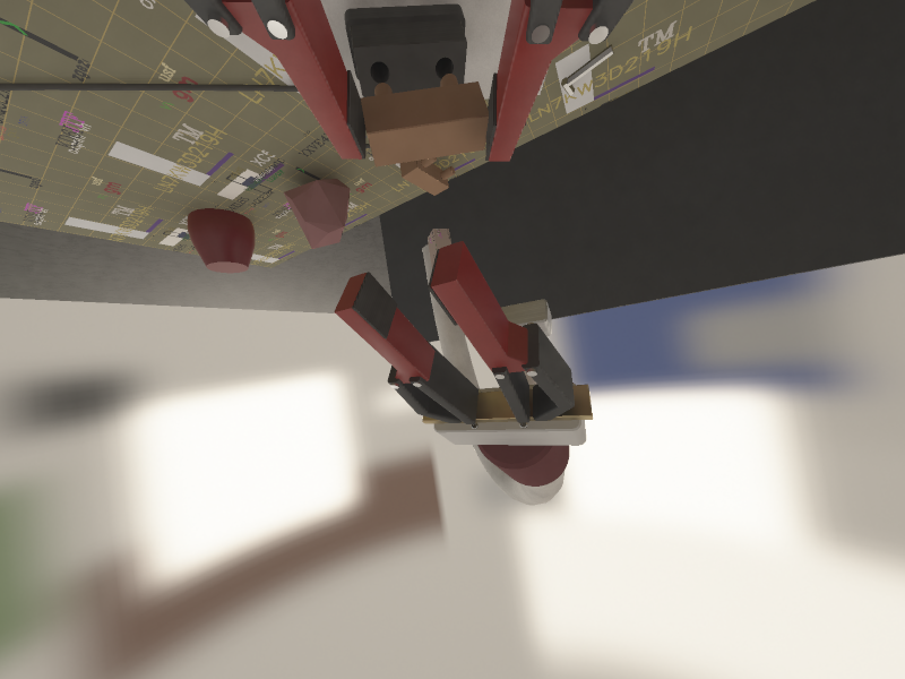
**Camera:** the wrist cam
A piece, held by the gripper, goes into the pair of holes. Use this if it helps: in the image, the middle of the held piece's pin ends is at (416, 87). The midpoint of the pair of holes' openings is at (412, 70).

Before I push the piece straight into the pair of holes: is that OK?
Not yet. Roll the piece 2.2° clockwise, as seen from its back end. Then push it straight in.

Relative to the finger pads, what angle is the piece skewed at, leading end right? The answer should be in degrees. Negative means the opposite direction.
-12.4

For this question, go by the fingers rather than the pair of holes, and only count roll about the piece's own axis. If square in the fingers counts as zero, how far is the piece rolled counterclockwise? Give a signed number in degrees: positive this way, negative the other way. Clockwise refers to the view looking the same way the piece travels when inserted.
-0.1
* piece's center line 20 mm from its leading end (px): (423, 117)
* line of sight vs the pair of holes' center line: 30.5°
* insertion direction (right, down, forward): [-0.17, -0.94, 0.29]

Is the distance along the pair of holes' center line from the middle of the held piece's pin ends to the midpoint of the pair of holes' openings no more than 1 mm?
no
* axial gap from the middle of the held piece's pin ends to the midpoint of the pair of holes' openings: 12 mm
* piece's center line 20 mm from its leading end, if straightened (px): (422, 117)
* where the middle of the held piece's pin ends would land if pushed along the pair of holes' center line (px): (412, 70)
